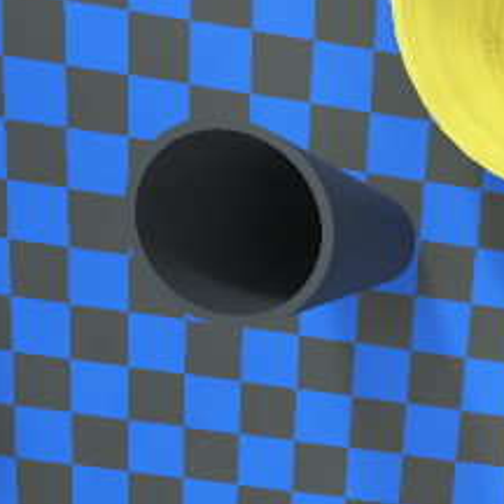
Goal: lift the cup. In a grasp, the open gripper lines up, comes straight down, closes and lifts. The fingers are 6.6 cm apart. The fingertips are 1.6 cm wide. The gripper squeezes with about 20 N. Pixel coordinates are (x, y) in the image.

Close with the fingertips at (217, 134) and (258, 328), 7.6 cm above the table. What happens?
It's held firmly, and lifts cleanly.
